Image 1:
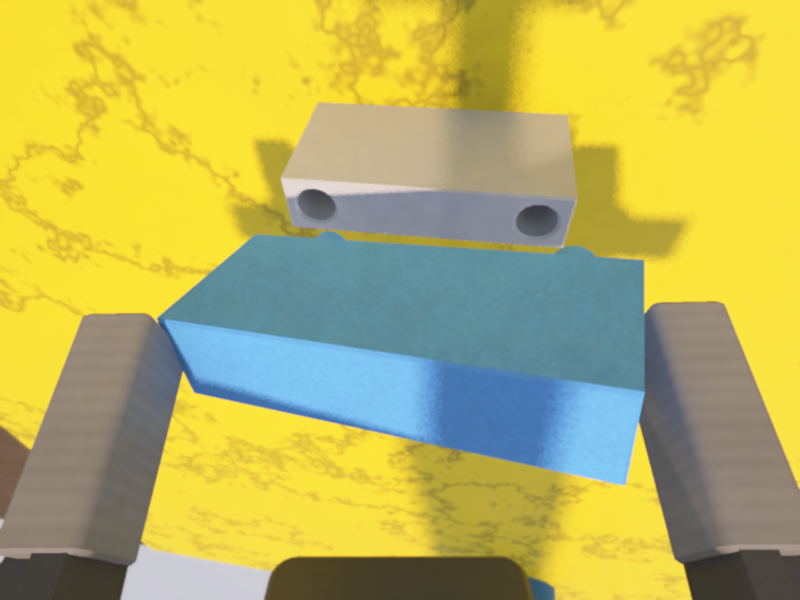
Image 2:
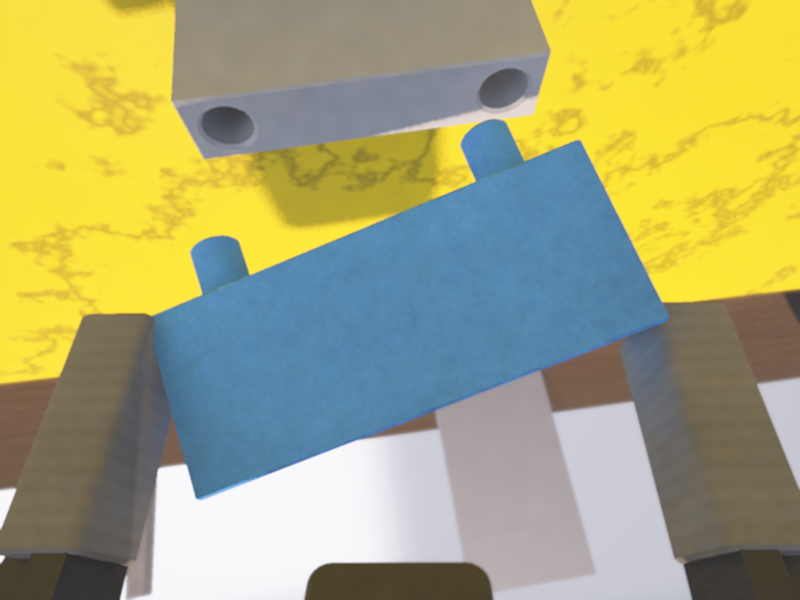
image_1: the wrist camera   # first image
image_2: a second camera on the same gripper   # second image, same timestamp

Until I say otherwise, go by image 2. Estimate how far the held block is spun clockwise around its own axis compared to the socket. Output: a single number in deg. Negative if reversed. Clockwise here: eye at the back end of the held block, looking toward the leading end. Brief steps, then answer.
Across its leading end, its midline runs from [193, 253] to [504, 122]
Matched to the socket, that would run from [180, 245] to [500, 137]
So it's rolled about 10° counterclockwise
=> -10
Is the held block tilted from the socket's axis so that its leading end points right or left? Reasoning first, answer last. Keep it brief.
Leading end at [345, 189]
30 mm back along its center line: [418, 380]
If it were straight, that would be at [371, 384]
The difference has a component of 47.9 px right
At about 7.67 px/mm, that's 47.9 / 7.67 = 6.2 mm
Its back end leans asin(6.2 / 30) = 12° that way, so its leading end points left
=> Left
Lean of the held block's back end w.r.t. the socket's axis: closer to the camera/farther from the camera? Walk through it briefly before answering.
If it were straight, the held block would be seen about 52° from end-on
It's seen about 64° from end-on
Its back end leans 64 - 52 = 12° farther from the camera, so its leading end points closer to the camera
=> Farther
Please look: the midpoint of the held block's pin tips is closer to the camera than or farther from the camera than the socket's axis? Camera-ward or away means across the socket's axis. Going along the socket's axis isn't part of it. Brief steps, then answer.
Image 2: leading end at [345, 189], socket at [367, 110]
Image 1: leading end at [443, 254], socket at [423, 214]
Let g be the gap along the axis, d the offset away from image 2's camera, and s the offset to the right in image 2
s ≈ -5.1 mm
In image 2 it looks 10.3 mm out along the axis: 0.7 g + 0.71 d + 0.03 s = 10.3
In image 1 it looks 6.1 mm out along the axis: 0.65 g - 0.76 d + 0.1 s = 6.1
Solving: g = 12.7 mm, d = 2.2 mm
=> Farther
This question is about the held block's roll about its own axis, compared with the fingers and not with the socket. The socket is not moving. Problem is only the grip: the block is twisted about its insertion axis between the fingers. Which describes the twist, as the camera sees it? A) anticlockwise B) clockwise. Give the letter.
A
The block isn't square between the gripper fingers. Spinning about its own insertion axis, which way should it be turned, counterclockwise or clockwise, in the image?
clockwise
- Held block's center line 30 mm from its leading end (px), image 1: [378, 370]
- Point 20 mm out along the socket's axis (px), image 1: [409, 290]
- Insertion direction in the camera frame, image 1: [0.15, -0.76, 0.63]
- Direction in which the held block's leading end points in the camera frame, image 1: [0.35, -0.58, 0.73]
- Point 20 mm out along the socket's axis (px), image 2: [385, 216]
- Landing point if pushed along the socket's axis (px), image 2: [337, 124]
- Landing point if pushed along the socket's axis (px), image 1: [450, 207]
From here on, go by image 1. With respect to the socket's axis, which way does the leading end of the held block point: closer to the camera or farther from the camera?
Farther
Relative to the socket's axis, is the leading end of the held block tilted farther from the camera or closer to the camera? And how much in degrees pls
Farther, 11°
